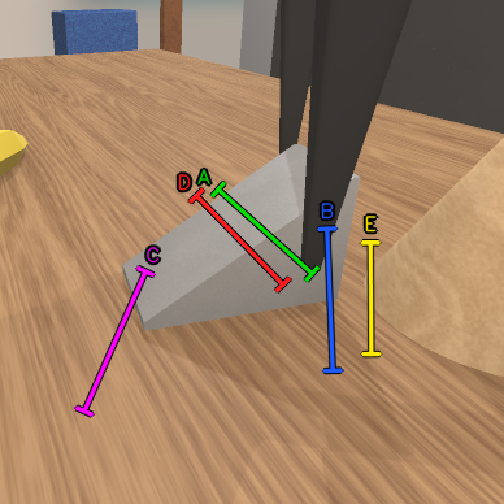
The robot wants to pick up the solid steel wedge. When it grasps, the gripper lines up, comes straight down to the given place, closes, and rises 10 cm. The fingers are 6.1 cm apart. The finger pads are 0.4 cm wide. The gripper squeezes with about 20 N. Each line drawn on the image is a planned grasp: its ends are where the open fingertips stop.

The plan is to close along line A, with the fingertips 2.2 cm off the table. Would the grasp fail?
No.
